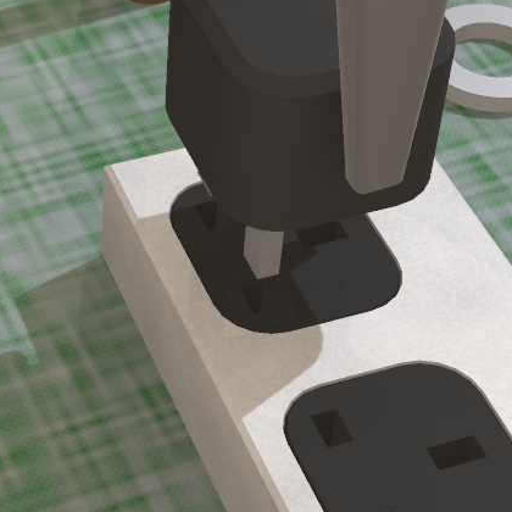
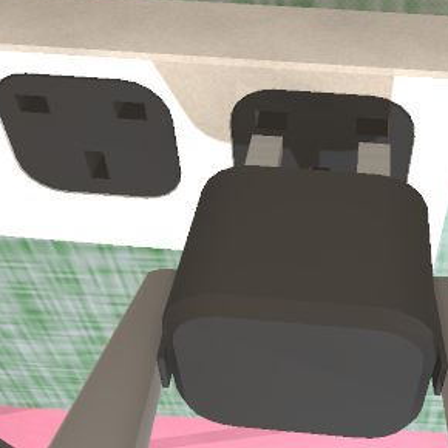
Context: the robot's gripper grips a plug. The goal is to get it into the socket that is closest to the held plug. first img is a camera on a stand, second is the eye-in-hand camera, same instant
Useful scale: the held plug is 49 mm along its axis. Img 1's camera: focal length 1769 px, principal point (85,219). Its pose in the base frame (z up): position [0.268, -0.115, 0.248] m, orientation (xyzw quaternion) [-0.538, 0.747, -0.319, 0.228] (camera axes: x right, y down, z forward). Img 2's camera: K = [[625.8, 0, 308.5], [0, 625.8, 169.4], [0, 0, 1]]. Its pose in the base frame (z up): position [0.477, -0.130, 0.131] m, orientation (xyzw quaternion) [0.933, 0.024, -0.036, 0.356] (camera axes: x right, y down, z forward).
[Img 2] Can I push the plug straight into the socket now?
Yes. It's lined up and straight, so slide it straight in.
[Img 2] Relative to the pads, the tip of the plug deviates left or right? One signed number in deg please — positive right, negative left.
+4.0
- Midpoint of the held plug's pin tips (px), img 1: (286,212)
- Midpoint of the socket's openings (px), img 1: (283,243)
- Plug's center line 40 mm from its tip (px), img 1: (307,35)
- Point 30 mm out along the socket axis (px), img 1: (298,117)
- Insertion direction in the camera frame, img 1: [0.00, 0.72, 0.69]
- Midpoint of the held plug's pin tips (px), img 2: (319,179)
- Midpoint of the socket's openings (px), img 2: (320,157)
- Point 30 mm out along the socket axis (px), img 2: (309,258)
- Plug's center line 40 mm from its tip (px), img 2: (301,337)
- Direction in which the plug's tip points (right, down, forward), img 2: [0.09, -0.66, 0.74]
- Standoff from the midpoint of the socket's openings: 7.4 mm
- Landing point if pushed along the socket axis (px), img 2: (321,157)
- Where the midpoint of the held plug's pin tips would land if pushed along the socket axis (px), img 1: (282,242)
